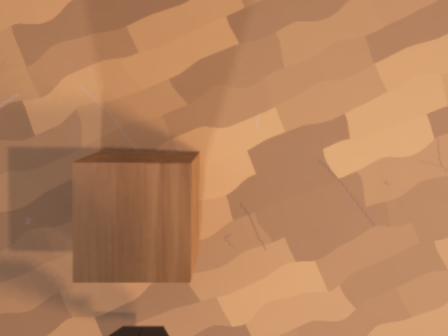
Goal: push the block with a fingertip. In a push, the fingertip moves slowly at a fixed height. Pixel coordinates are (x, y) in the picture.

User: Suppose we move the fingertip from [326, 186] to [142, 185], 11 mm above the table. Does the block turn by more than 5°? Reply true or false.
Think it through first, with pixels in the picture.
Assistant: In the picture, it goes mostly left.
The center of mass is at [141, 211].
The push's line passes above the center of mass.
Pushing left, above the center of mass, turns it counterclockwise.
Answer: true
